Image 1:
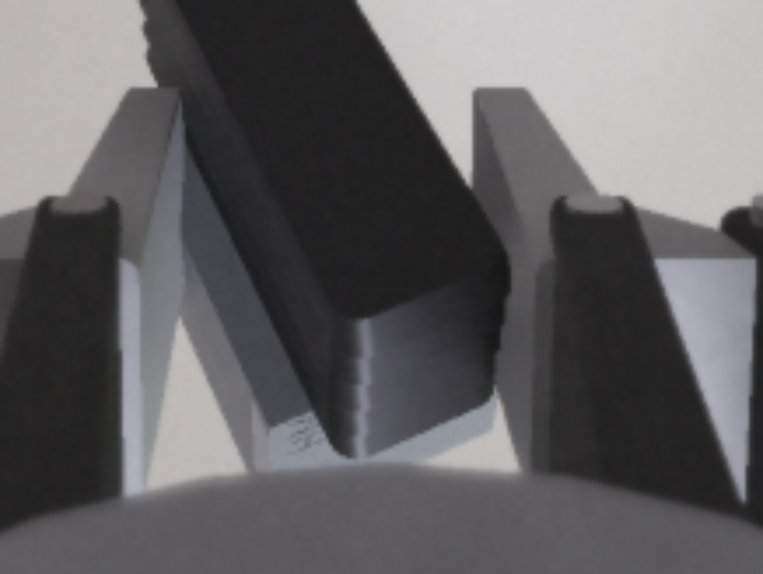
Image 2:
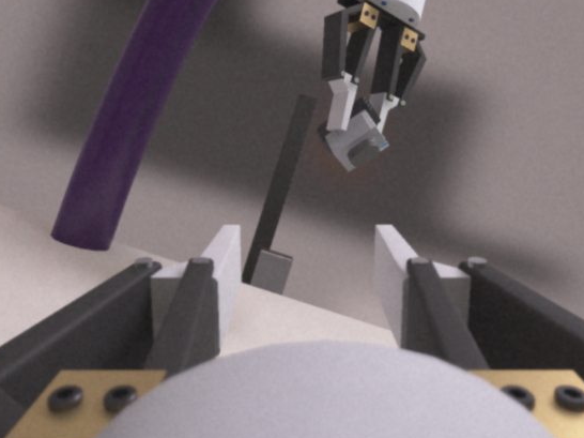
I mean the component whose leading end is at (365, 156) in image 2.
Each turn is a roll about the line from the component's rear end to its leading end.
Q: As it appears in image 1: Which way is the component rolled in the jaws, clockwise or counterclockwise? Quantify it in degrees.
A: counterclockwise, 24 degrees
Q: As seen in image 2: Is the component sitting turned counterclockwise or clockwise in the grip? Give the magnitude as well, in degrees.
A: clockwise, 24 degrees
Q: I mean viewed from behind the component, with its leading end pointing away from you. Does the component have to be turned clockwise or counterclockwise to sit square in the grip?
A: clockwise
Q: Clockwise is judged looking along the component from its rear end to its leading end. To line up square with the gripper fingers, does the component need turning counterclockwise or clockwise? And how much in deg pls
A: clockwise, 24 degrees
